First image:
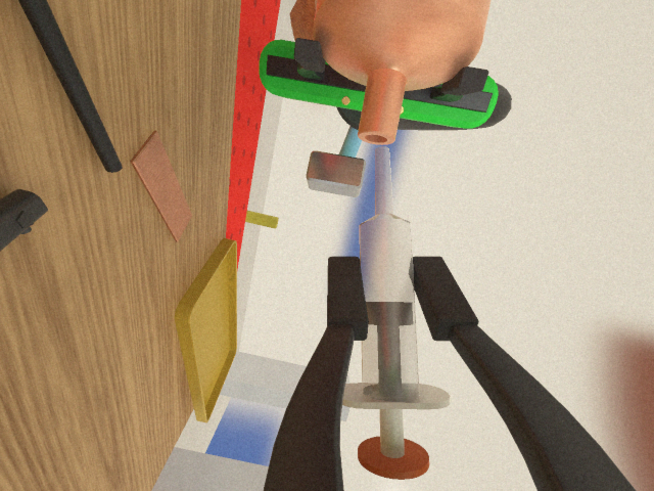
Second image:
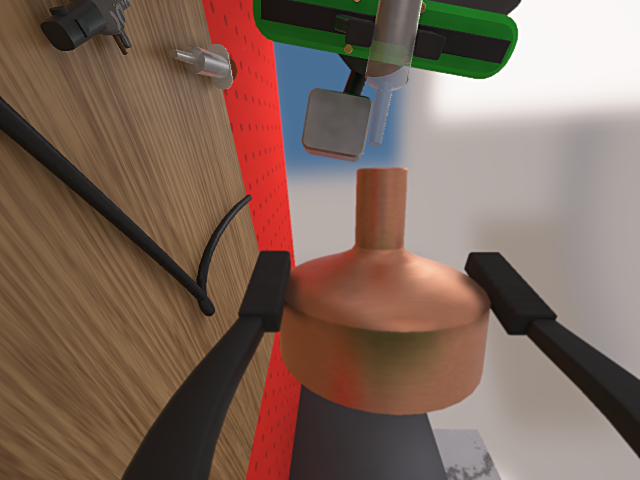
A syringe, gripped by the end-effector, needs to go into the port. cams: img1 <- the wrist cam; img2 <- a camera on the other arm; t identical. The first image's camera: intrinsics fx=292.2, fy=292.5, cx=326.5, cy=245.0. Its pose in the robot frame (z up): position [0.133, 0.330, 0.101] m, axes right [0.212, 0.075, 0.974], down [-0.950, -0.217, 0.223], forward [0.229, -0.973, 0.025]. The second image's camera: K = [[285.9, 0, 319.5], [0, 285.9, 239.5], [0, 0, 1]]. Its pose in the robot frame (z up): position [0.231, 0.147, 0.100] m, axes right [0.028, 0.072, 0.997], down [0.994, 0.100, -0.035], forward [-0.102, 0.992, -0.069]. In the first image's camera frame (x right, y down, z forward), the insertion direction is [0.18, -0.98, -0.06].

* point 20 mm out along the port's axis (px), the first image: [366, 190]
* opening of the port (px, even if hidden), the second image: [381, 169]
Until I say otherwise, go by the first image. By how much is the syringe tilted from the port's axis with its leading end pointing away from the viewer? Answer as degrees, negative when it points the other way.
12
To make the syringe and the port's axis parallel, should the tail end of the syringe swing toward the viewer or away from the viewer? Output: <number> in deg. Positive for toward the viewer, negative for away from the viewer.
-12
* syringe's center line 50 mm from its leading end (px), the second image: [398, 12]
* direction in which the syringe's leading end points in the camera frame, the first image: [0.00, -0.98, 0.18]
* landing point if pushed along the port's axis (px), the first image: [387, 119]
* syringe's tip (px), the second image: [374, 144]
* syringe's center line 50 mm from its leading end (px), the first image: [387, 310]
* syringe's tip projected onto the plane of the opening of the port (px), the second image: [373, 172]
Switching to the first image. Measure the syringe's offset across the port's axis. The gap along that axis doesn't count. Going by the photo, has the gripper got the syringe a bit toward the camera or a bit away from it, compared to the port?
A bit toward the camera, 20.4 mm.
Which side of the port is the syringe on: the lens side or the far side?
the lens side
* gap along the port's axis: 9.8 mm
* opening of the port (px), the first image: [375, 138]
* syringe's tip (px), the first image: [382, 149]
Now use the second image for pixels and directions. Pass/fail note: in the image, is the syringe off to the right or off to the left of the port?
Off to the left
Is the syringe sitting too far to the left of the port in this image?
Yes
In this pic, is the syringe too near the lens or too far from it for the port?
Too far
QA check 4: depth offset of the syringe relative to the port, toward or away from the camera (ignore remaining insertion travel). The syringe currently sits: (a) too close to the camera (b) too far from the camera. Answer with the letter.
b
